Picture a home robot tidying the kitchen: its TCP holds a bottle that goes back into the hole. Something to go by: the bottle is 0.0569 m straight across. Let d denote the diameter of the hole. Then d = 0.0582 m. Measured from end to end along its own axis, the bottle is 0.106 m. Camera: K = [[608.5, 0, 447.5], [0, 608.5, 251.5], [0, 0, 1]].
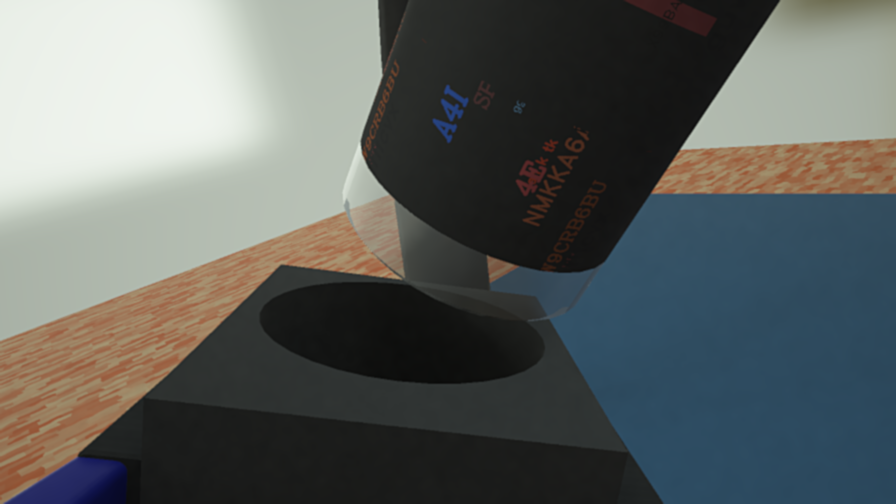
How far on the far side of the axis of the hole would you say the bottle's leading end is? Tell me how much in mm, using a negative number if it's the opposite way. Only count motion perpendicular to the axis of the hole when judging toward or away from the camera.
12.6
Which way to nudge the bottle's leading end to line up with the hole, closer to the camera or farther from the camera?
Closer
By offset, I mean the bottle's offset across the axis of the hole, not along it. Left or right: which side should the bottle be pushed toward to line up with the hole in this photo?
left
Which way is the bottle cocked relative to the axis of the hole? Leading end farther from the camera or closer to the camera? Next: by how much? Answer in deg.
21° farther
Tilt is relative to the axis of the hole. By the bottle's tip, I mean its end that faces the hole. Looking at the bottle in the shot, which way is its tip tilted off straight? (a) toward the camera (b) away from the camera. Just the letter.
b
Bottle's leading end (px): (464, 236)
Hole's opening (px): (405, 322)
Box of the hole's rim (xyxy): [260, 281, 544, 383]
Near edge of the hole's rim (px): (390, 380)
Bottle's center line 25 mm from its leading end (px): (513, 138)
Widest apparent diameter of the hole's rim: 286 px
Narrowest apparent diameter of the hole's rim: 96 px
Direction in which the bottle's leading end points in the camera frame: [-0.38, 0.77, 0.52]
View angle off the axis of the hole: 71°
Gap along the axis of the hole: 17.4 mm
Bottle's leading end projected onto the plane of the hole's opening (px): (453, 310)
